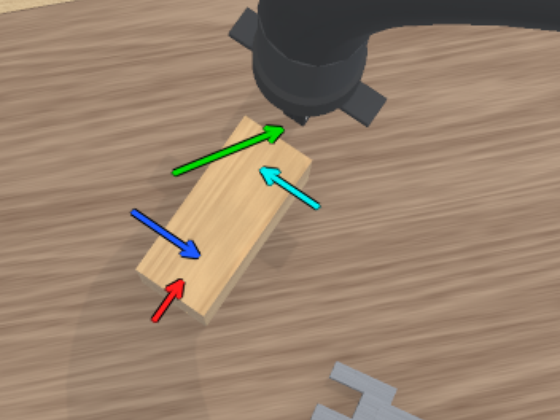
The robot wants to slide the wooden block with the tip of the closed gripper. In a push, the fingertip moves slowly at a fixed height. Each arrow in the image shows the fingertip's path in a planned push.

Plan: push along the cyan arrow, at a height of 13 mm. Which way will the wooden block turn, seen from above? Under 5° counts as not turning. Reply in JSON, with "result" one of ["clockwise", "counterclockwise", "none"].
{"result": "counterclockwise"}
